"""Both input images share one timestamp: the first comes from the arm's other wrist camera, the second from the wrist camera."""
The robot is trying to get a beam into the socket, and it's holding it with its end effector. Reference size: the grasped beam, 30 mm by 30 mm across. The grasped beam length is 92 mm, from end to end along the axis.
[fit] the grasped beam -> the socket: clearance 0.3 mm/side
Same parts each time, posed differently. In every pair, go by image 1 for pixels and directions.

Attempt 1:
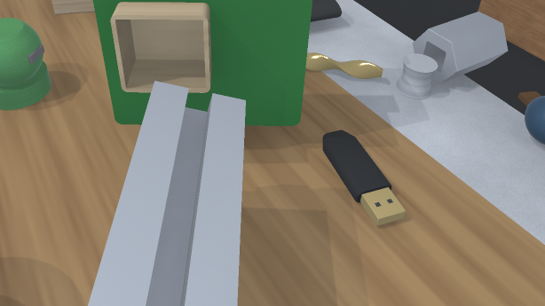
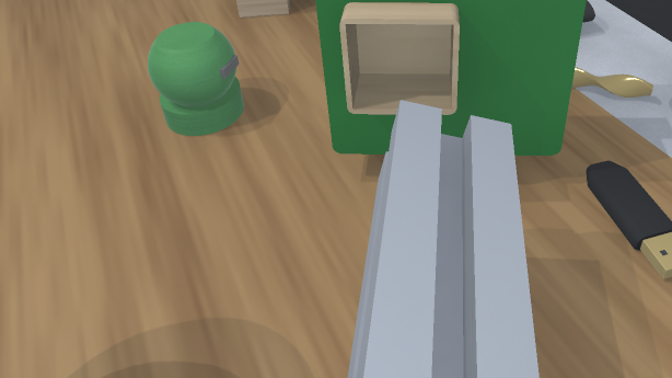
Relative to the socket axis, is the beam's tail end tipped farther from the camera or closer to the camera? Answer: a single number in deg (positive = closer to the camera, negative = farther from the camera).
-2
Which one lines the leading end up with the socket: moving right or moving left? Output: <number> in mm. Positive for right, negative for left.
-14.5
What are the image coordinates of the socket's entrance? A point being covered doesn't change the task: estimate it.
(162, 56)
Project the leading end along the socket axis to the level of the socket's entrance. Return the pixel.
(197, 83)

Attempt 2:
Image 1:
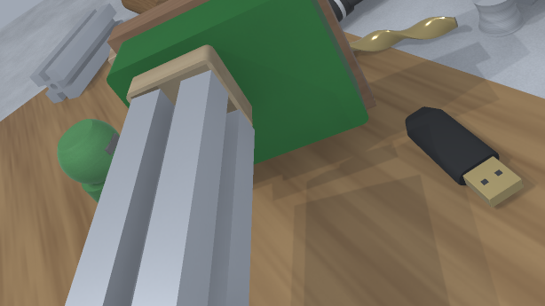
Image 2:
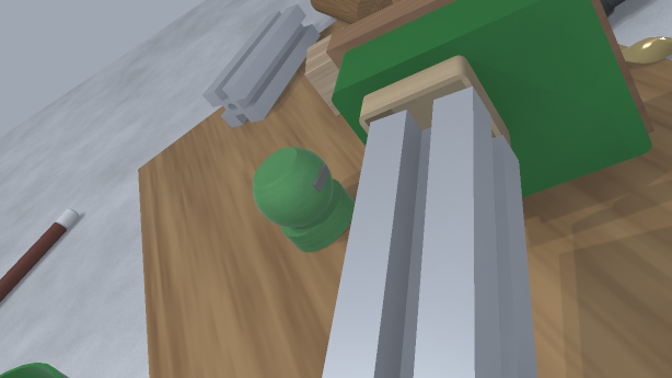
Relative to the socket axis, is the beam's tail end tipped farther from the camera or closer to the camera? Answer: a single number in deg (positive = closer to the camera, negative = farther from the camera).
-6
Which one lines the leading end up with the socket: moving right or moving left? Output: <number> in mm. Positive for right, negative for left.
-1.5
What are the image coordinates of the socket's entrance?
(190, 112)
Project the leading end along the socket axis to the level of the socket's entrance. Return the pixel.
(196, 99)
